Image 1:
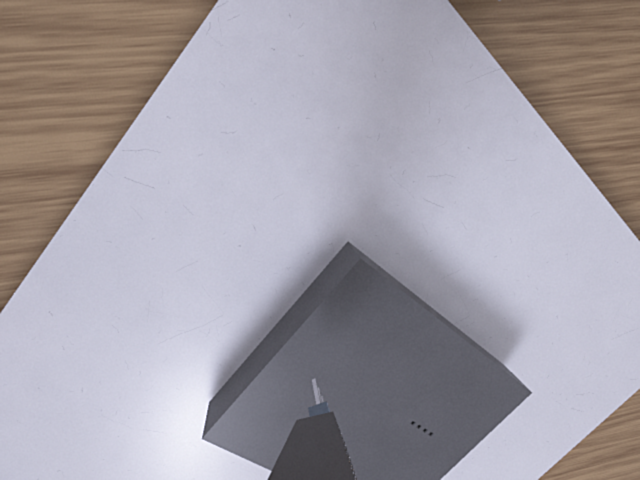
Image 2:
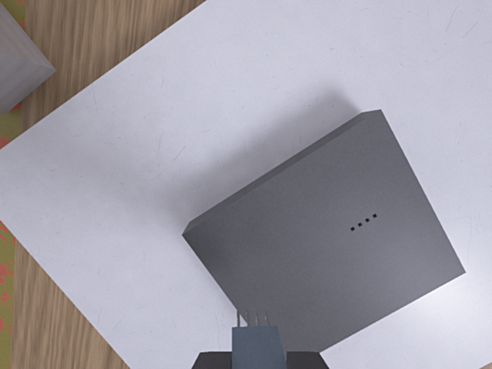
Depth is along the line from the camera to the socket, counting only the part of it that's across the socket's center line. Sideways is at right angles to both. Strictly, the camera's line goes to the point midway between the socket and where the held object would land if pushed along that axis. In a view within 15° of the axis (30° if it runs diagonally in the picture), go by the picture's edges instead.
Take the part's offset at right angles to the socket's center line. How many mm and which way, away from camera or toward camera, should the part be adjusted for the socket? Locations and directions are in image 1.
35 mm away from the camera.

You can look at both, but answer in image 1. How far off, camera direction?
35 mm too close to the camera.

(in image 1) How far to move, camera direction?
35 mm away from the camera.

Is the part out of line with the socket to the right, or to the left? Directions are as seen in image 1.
left

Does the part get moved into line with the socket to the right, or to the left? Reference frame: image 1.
right

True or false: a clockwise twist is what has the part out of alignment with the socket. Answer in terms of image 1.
True
